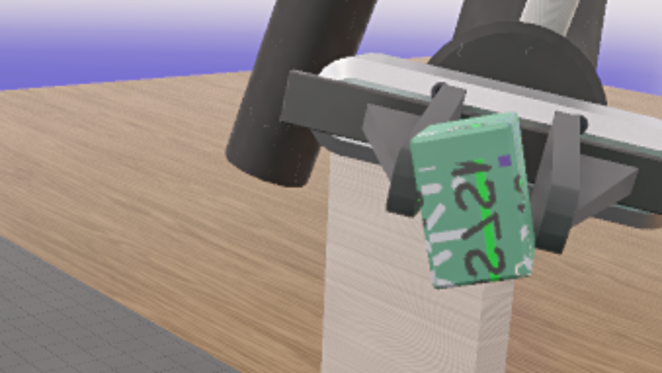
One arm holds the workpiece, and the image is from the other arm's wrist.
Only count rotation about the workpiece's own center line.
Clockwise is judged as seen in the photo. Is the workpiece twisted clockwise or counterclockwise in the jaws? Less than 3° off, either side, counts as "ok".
counterclockwise
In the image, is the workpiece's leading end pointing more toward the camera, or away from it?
toward
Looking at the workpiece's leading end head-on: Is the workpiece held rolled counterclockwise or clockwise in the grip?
counterclockwise
